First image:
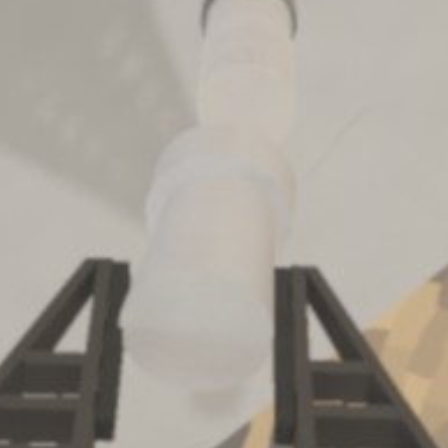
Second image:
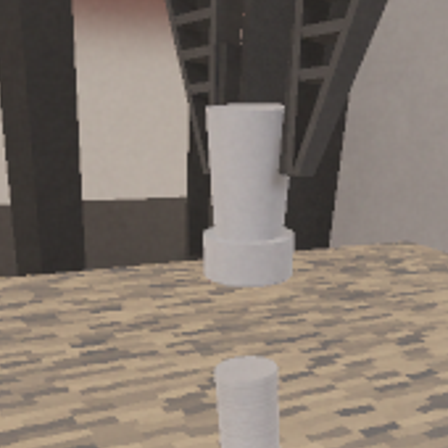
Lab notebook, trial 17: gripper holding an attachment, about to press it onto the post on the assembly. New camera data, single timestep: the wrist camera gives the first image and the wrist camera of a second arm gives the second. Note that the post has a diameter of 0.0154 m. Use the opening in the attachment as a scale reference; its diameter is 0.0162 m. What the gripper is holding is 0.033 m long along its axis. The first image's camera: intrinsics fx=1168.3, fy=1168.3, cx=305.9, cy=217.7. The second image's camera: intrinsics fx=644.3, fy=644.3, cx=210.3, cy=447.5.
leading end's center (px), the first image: (225, 184)
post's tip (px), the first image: (246, 111)
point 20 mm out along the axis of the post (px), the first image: (244, 174)
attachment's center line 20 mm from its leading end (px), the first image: (209, 267)
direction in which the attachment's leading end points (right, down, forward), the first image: [0.05, -0.54, 0.84]
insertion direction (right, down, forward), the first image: [-0.03, -0.52, 0.85]
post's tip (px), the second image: (245, 367)
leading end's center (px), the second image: (247, 274)
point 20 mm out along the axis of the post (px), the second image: (241, 286)
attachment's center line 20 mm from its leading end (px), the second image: (249, 178)
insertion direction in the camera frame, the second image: [0.08, 0.87, 0.49]
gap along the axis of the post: 23.2 mm
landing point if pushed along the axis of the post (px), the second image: (252, 370)
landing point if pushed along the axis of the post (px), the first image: (229, 110)

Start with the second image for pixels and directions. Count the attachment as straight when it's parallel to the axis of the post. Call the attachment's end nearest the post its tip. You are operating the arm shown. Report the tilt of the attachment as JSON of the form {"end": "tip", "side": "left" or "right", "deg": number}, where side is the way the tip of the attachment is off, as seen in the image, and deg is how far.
{"end": "tip", "side": "left", "deg": 4}

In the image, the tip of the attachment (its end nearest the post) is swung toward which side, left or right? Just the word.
left

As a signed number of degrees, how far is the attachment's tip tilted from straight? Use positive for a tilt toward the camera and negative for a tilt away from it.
-2°

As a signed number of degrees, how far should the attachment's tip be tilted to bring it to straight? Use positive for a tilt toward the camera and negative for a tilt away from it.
+2°

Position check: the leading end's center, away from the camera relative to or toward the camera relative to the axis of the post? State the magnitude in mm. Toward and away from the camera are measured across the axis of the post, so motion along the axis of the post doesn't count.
toward, 2.0 mm

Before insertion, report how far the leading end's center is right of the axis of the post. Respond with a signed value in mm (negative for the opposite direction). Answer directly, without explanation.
1.7

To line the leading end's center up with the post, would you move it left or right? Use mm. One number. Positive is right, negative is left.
-1.7
